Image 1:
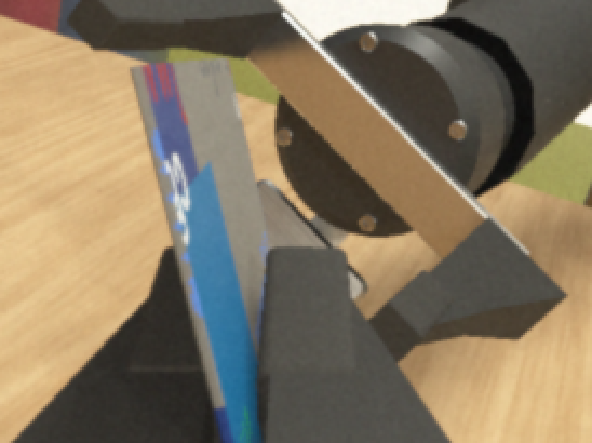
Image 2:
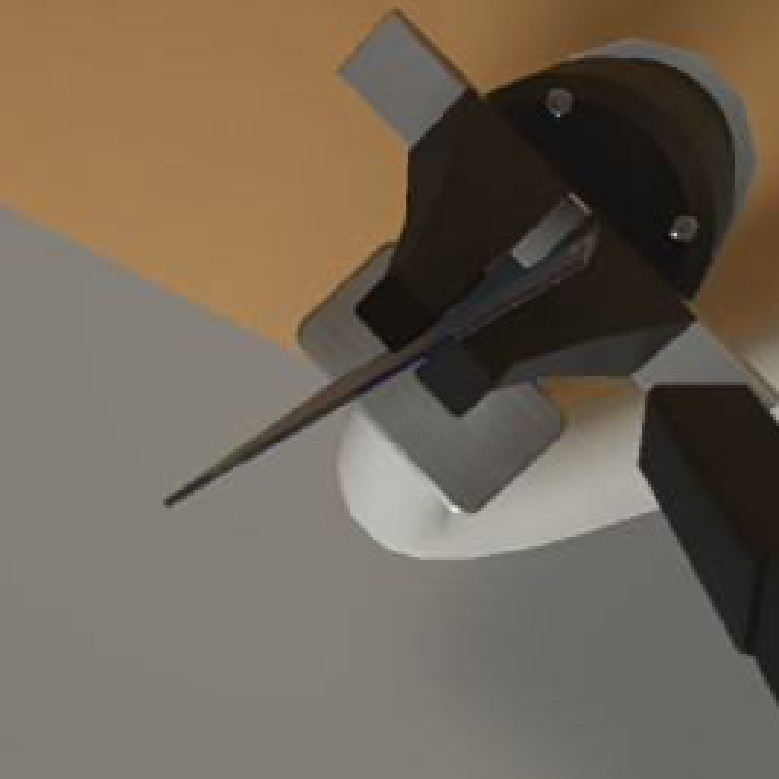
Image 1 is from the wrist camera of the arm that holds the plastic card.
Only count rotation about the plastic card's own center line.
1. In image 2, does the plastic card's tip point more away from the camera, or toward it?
toward
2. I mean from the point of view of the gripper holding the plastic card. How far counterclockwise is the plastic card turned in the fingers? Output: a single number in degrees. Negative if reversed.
+13.1
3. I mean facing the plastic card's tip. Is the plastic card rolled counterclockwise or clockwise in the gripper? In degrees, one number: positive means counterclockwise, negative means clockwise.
-13.1
